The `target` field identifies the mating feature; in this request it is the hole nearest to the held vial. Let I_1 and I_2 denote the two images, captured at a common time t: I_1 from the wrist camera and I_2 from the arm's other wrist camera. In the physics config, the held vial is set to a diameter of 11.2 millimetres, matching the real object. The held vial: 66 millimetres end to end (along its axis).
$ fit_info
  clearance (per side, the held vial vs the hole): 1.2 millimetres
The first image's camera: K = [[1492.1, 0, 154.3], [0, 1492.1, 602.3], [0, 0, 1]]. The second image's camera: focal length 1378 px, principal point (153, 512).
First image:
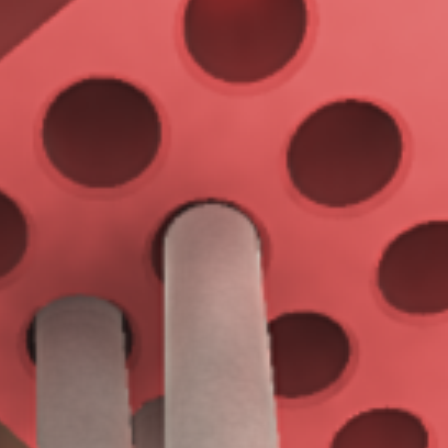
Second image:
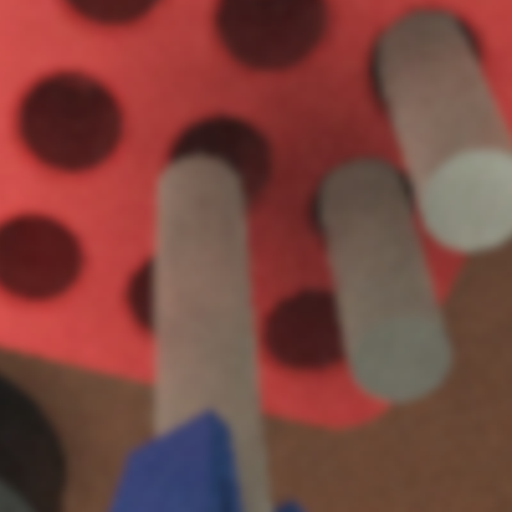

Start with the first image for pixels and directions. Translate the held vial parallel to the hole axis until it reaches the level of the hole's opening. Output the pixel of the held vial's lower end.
(208, 231)

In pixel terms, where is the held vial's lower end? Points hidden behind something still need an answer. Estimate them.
(210, 243)

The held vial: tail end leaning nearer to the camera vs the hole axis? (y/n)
yes

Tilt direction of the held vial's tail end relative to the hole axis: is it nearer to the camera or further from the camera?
nearer

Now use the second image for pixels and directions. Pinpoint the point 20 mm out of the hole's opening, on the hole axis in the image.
(224, 242)

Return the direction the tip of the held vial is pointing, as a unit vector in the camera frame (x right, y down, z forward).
[0.00, -0.68, 0.73]

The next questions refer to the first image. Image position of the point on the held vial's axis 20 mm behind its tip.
(215, 336)

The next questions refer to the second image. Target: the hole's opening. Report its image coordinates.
(220, 169)

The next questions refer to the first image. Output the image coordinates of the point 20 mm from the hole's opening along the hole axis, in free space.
(223, 353)

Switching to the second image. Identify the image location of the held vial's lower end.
(198, 192)

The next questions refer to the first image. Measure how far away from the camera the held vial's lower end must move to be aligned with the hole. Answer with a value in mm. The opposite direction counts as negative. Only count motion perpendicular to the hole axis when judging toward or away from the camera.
+3

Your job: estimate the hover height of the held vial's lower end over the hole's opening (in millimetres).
3 mm

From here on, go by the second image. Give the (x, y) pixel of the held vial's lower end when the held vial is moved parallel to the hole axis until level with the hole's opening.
(197, 183)

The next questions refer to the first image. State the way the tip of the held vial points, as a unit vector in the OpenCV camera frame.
[0.00, -0.68, 0.73]

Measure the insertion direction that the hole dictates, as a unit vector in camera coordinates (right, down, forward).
[-0.07, -0.71, 0.71]

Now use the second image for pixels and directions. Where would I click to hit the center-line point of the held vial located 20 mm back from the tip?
(202, 278)

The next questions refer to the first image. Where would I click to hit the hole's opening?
(207, 256)

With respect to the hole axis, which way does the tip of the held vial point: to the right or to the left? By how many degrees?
right, 3°

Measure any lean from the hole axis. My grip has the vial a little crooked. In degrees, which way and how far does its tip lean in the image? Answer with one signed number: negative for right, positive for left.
-3°
